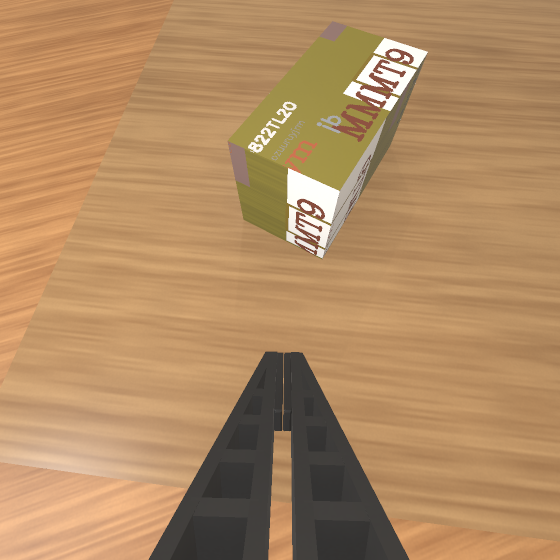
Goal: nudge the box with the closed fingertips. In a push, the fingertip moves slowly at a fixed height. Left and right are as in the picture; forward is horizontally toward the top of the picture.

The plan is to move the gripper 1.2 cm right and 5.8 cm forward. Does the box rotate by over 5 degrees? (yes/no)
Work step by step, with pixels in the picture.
The push goes from (283, 360) to (311, 222).
In the picture, it goes mostly up.
The center of mass is at (327, 143). Projected to the push's height, it's at (323, 165).
The push's line passes through the center of mass.
Pushing up, through the center of mass, slides it with almost no turn.
Answer: no
